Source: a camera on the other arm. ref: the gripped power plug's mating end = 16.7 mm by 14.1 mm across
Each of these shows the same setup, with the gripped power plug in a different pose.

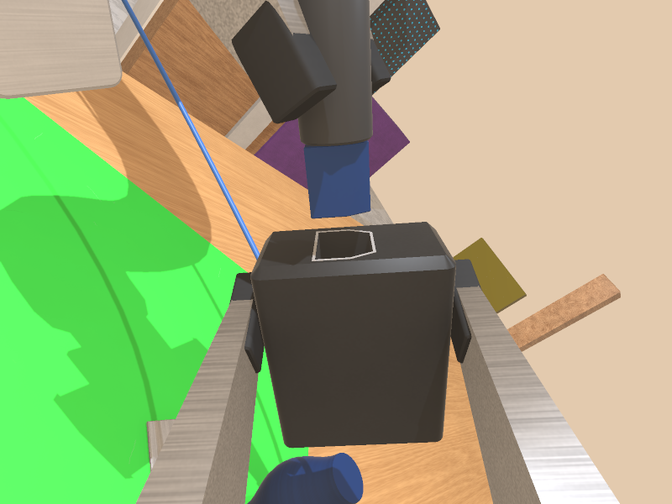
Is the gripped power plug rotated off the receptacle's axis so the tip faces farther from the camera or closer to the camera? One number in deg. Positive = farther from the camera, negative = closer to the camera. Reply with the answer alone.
0
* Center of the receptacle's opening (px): (344,243)
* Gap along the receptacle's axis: 1.06 cm

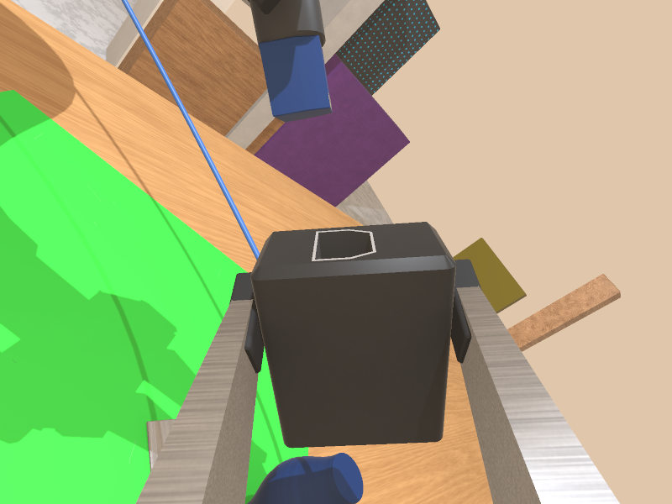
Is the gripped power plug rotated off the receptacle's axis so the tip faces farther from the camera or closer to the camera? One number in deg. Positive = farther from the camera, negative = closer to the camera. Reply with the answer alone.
-11
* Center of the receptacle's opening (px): (344,243)
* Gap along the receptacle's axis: 3.13 cm

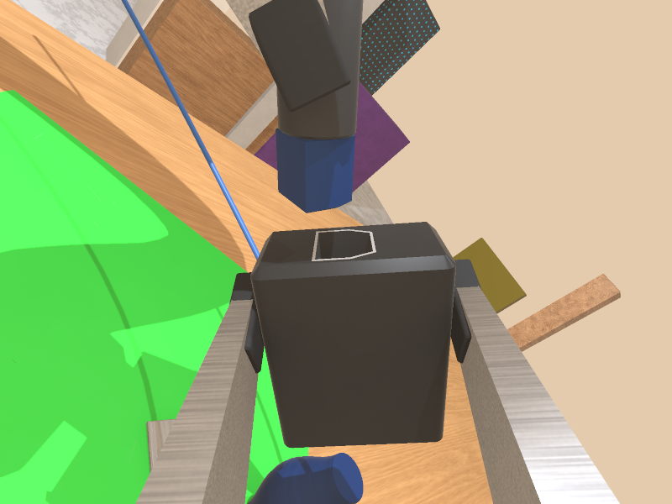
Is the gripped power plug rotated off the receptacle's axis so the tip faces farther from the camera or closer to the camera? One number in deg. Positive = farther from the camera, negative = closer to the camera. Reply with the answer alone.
2
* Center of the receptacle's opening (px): (344,243)
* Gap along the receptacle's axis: 1.23 cm

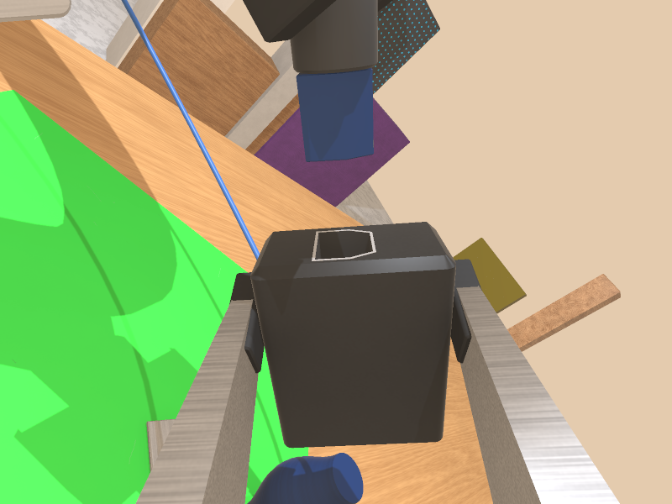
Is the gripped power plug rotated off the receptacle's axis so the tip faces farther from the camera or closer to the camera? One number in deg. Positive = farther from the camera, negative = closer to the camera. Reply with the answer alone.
6
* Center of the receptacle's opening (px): (344,243)
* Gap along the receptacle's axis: 2.54 cm

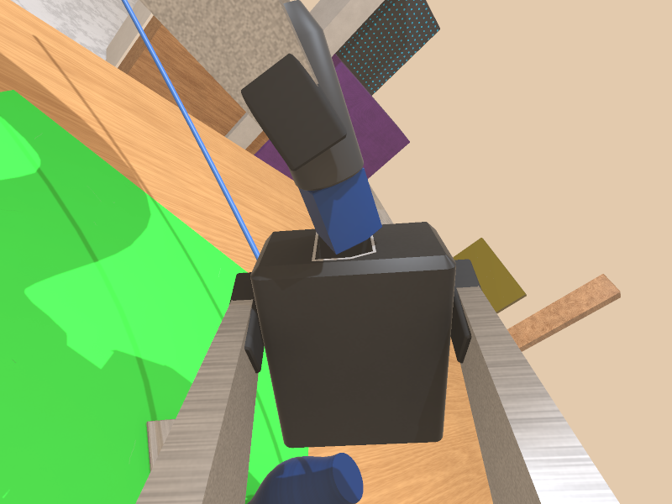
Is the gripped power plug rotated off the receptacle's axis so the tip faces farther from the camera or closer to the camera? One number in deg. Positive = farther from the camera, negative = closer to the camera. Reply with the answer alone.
3
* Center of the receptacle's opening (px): (344,243)
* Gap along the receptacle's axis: 0.28 cm

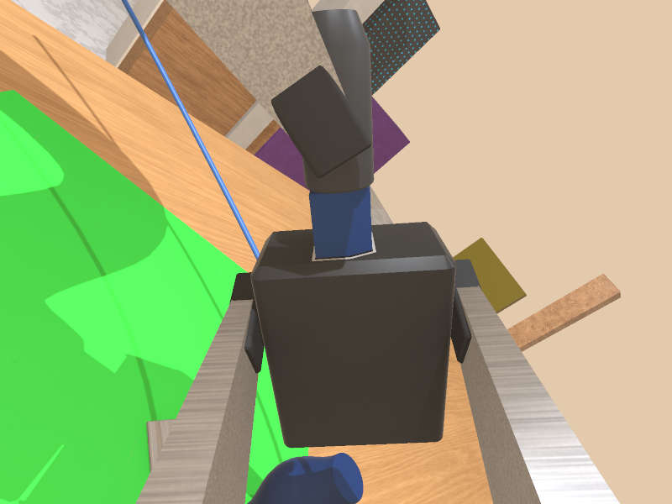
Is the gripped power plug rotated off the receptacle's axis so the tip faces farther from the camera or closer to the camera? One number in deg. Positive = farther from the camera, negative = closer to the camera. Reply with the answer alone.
0
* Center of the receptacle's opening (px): (344,243)
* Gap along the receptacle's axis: 0.02 cm

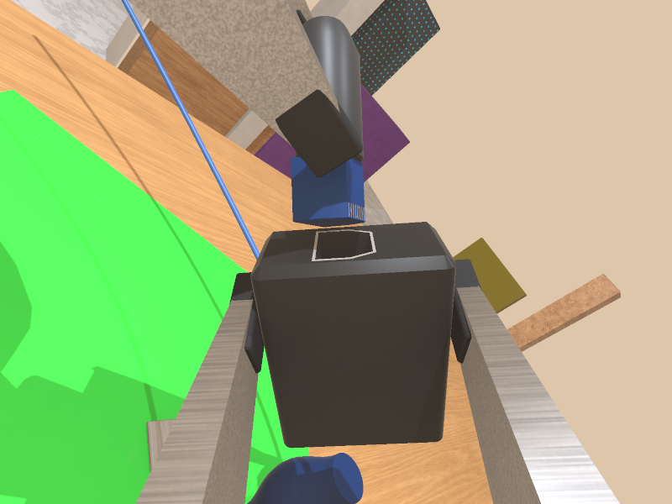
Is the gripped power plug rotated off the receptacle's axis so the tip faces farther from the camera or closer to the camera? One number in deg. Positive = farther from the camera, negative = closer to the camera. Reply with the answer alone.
-28
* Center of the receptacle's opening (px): (344,243)
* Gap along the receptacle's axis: 0.53 cm

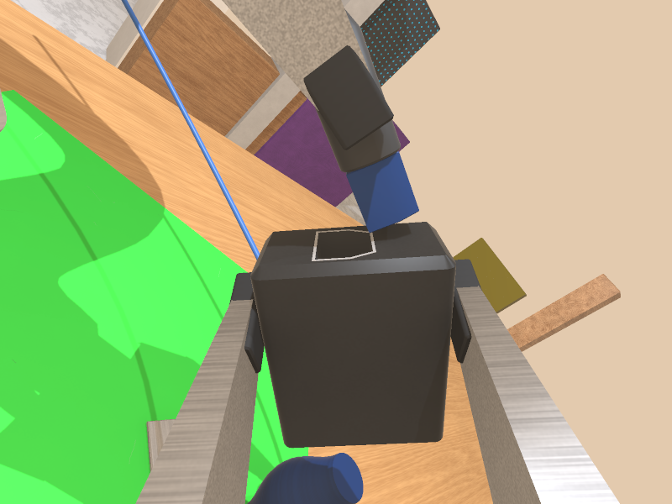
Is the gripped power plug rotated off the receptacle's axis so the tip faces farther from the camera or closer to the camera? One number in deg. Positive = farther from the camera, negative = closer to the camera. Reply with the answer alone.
-4
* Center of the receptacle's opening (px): (344,243)
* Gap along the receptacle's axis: 0.42 cm
